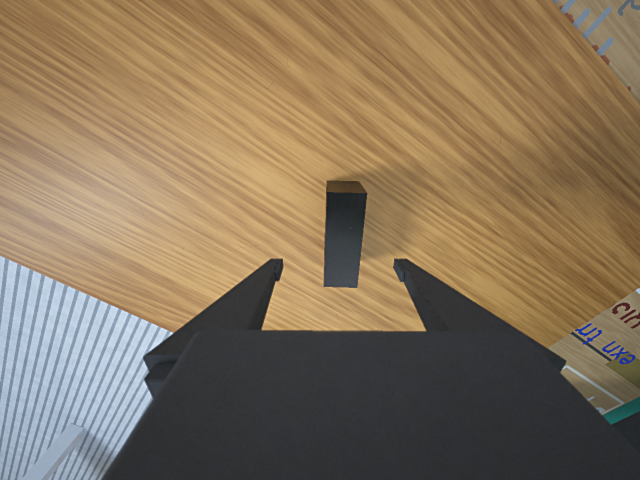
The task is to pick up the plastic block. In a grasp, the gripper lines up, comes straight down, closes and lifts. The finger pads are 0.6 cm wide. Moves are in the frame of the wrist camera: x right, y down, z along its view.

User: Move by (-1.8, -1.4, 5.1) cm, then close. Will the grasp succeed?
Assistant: No
